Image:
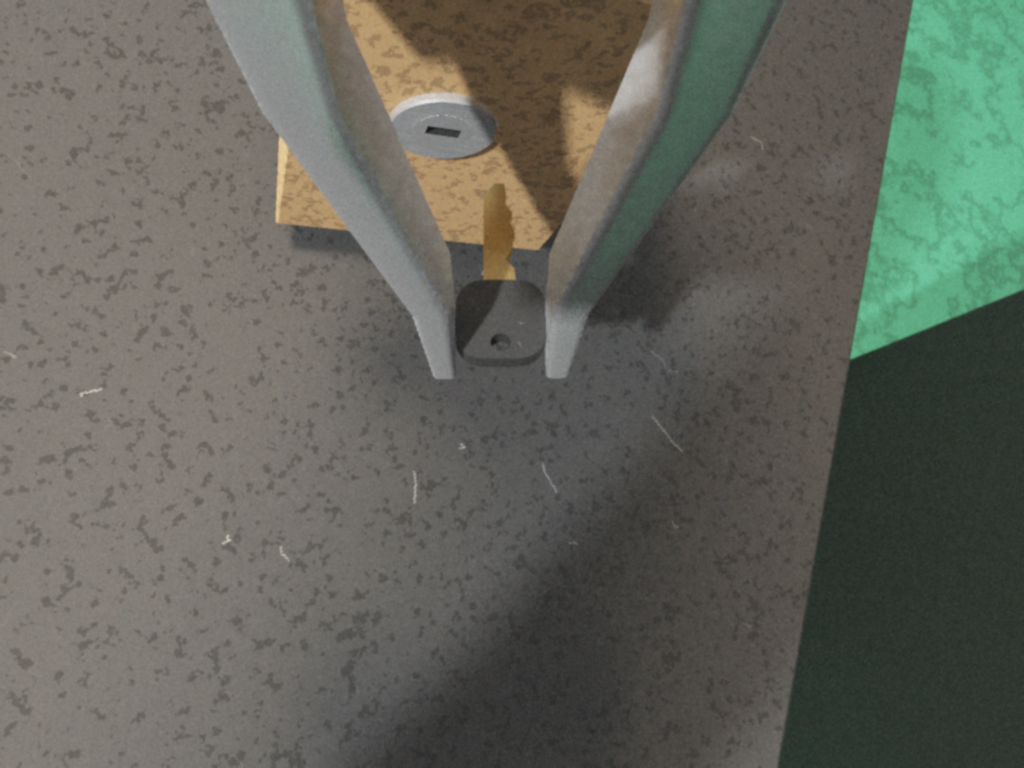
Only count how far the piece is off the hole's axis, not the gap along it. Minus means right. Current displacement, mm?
-12 mm

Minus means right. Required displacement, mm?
12 mm

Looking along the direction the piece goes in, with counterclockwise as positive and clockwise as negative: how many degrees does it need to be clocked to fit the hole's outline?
-17°

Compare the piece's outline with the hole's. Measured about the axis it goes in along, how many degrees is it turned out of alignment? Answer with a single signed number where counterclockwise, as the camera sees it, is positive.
+17 degrees

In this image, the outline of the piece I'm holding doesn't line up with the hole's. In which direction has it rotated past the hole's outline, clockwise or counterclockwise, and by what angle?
Counterclockwise, 17°.

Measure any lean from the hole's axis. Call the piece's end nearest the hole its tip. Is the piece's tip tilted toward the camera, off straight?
No.

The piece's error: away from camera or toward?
Away from the camera.
